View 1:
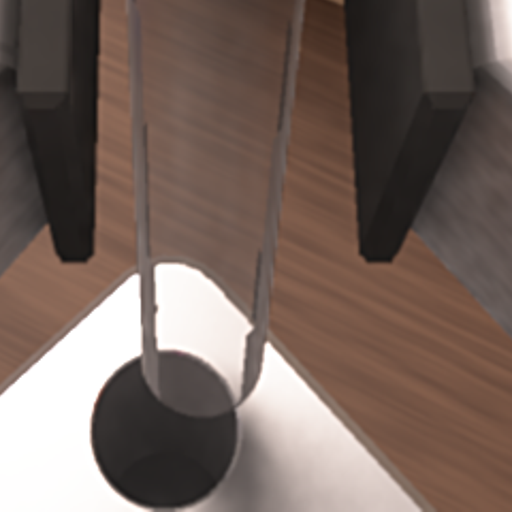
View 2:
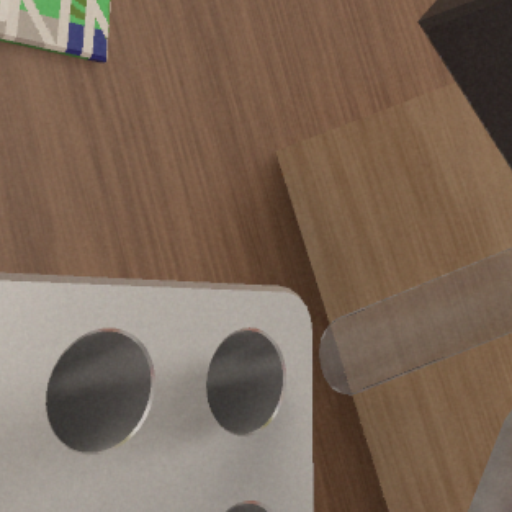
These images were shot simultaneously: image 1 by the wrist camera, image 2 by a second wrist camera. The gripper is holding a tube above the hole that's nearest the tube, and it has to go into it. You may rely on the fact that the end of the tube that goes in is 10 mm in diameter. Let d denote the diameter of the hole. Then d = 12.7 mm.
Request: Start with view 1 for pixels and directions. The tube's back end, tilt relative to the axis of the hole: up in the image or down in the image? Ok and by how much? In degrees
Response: 7 deg up
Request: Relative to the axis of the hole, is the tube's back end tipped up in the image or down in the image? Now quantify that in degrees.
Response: 7 deg up
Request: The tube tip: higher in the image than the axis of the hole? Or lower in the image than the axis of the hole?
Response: higher
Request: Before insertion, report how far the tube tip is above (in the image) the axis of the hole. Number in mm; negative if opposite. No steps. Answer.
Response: 2.8
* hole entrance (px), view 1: (165, 428)
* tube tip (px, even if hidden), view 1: (202, 358)
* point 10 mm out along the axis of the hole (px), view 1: (164, 400)
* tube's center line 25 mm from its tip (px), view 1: (207, 222)
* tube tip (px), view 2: (341, 357)
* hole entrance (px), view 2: (248, 380)
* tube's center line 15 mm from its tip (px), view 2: (438, 318)
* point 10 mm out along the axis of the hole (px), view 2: (307, 361)
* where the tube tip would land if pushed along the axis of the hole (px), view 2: (272, 378)
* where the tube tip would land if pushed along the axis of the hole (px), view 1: (200, 393)
